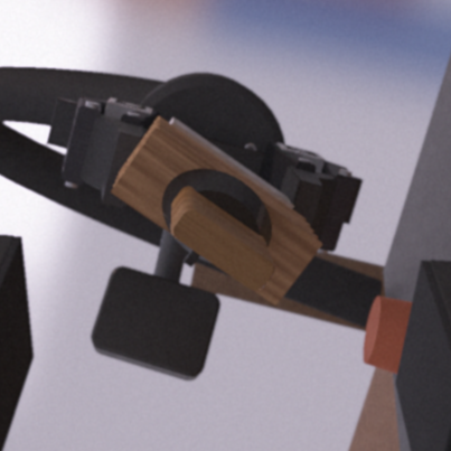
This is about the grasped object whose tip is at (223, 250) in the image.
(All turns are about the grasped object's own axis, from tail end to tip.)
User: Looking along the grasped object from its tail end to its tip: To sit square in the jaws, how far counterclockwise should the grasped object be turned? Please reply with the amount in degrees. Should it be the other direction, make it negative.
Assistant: -20

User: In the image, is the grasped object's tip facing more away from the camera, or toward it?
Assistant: Toward
